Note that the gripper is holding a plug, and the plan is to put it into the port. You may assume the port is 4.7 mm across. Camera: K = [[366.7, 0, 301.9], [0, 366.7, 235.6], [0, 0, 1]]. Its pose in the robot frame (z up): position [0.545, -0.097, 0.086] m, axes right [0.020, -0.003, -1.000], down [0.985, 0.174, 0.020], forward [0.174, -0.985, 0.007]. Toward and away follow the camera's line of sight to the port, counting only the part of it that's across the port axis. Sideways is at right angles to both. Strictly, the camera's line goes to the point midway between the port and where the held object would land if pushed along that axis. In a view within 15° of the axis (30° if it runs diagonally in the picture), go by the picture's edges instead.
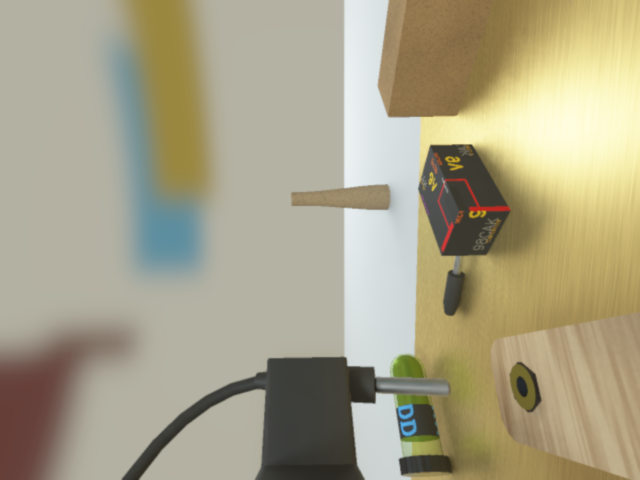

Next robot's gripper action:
Tilt the plug's rear end 3 degrees toward the bottom of the picture and 13 degrees to the near side, pivoting on its leading end. Shift the plug 2 mm to the near side. Then slide it straight in.
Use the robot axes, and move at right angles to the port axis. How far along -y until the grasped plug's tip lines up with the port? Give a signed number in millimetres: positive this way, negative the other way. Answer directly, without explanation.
-2
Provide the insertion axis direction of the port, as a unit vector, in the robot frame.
[0.00, 0.00, -1.00]
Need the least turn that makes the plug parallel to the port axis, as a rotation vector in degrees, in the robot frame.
[-13, -5, 0]
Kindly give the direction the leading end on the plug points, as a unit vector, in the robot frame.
[-0.08, 0.22, -0.97]
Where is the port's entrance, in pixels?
(522,386)
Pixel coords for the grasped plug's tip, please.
(450,387)
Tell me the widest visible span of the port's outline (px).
22
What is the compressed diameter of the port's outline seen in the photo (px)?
10
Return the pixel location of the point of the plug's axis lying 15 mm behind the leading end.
(386,385)
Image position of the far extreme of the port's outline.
(516,386)
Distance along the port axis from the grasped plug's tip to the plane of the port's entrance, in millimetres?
16 mm
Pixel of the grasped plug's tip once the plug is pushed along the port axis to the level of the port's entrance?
(517,386)
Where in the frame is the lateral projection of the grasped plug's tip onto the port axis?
(453,387)
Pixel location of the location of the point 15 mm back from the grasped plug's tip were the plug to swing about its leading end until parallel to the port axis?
(388,388)
